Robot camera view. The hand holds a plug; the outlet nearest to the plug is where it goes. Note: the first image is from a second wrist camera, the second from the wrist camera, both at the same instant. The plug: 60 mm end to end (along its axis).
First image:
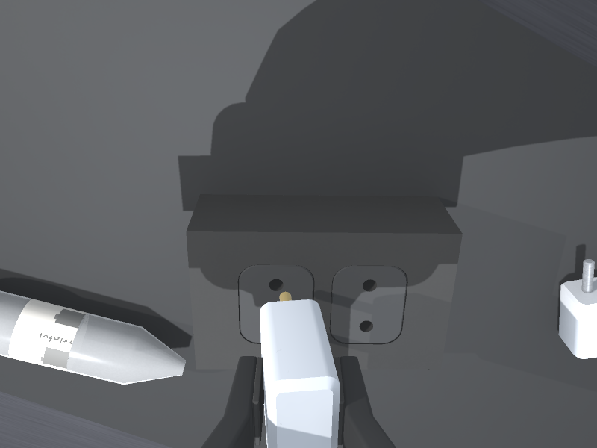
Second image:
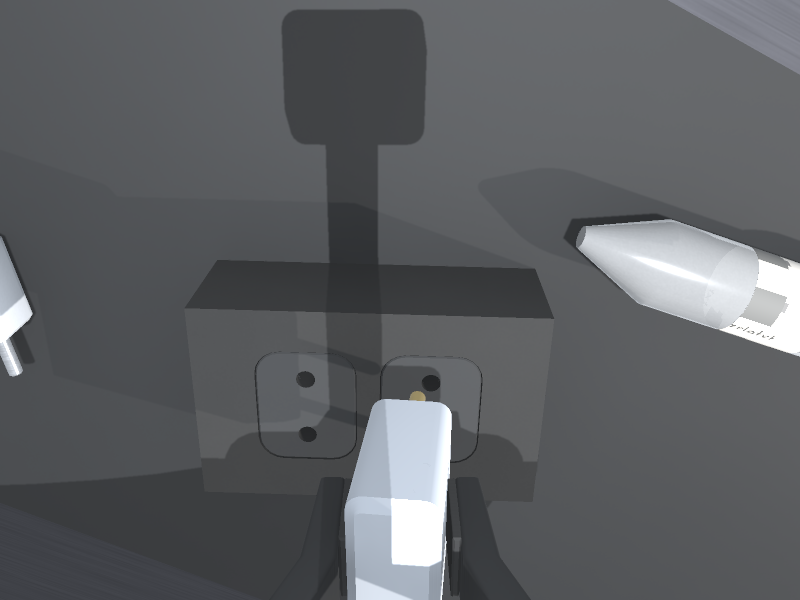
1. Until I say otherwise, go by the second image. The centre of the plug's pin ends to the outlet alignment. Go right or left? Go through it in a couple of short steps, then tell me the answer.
Tip at (417, 425), outlet at (429, 411)
Gap along the axis ≈ 7.7 mm
Pushed straight in, it lands at (417, 410)
Its miss has a component of 12.3 px left
Scale that way ≈ 3.4 px/mm
Offset = 12.3 / 3.4 = 3.6 mm
So: Right
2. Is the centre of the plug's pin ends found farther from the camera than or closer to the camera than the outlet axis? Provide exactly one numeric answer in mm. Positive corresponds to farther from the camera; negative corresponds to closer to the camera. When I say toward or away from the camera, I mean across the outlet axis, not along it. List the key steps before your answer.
The second image: tip at (417, 425), outlet at (429, 411)
The first image: tip at (285, 317), outlet at (276, 305)
Let g be the gap along the axis, d the offset away from the second image's camera, and s the offset to the right in the second image
s ≈ -3.6 mm
In the second image it looks 4.0 mm out along the axis: 0.54 g + 0.84 d + 0.01 s = 4.0
In the first image it looks 4.1 mm out along the axis: 0.55 g - 0.83 d + 0.05 s = 4.1
Solving: g = 7.6 mm, d = -0.1 mm
So: -0.1
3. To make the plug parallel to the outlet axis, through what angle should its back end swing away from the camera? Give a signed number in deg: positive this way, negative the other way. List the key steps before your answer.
Tip at (417, 425)
50 mm back along its center line: (397, 550)
If it were straight, that would be at (417, 553)
The difference has a component of 2.5 px closer to the camera
At about 3.46 px/mm, that's 2.5 / 3.46 = 0.7 mm
Its back end leans asin(0.7 / 50) = 1° that way, so its tip points farther from the camera
So: 1
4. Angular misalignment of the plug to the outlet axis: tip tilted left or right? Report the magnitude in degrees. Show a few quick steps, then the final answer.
Tip at (417, 425)
50 mm back along its center line: (397, 550)
If it were straight, that would be at (417, 553)
The difference has a component of 19.8 px left
At about 4.49 px/mm, that's 19.8 / 4.49 = 4.4 mm
Its back end leans asin(4.4 / 50) = 5° that way, so its tip points right
So: Right, 5°
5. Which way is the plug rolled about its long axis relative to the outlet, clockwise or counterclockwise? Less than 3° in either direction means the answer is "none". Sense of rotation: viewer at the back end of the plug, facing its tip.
none
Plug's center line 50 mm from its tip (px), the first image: (300, 413)
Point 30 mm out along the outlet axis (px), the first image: (275, 354)
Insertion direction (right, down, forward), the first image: [-0.02, -0.42, 0.91]
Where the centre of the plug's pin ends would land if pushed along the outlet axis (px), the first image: (285, 305)
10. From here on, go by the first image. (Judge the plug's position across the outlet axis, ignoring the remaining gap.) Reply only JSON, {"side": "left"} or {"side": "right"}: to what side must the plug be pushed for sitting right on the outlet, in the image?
{"side": "left"}
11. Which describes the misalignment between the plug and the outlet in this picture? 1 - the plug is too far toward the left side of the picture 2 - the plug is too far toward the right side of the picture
2
